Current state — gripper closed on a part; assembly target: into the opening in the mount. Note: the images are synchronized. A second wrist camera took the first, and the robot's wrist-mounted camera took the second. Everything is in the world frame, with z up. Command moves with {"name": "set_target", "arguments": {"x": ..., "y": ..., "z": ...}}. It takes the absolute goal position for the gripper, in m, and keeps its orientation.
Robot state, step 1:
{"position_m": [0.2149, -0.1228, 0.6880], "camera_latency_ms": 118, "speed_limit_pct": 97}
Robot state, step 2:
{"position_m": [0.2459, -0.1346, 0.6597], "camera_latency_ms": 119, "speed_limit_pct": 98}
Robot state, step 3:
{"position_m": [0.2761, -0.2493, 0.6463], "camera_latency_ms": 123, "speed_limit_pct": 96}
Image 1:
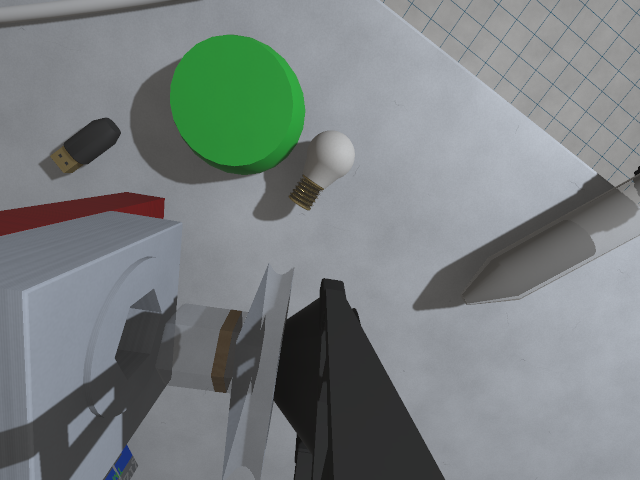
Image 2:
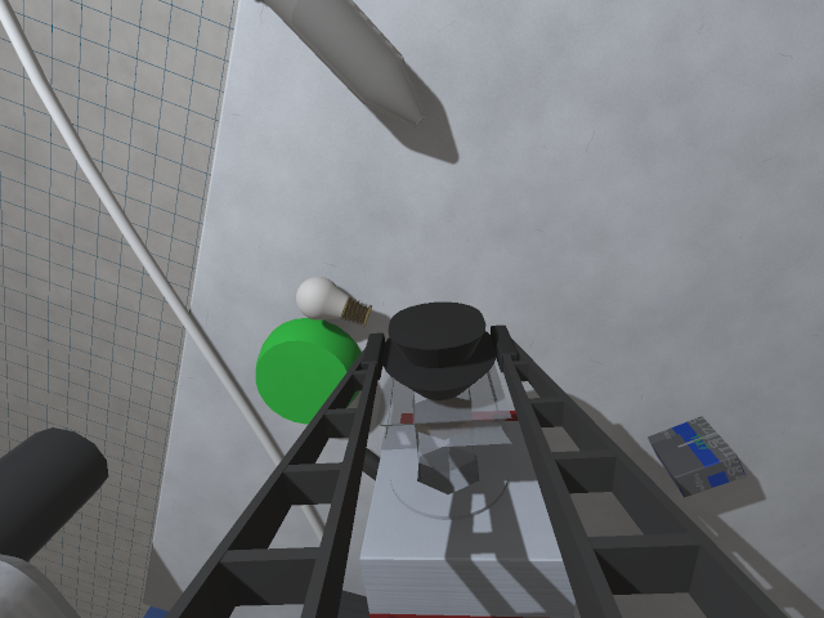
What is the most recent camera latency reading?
123 ms
